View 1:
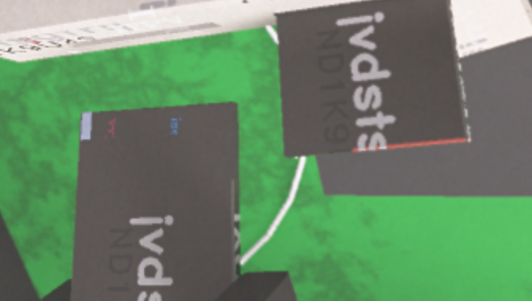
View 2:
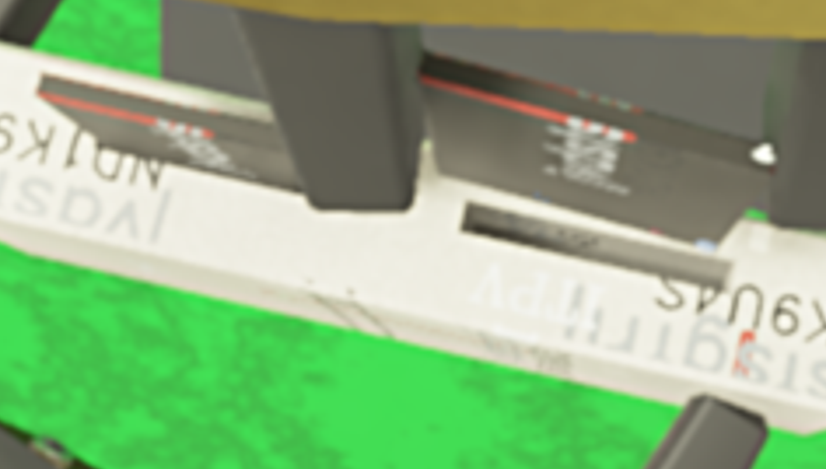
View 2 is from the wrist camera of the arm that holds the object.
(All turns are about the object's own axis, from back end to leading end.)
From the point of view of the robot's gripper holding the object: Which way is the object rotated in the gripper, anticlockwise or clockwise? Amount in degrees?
Clockwise, 13 degrees

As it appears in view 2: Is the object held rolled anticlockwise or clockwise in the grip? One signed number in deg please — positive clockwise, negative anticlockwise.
13
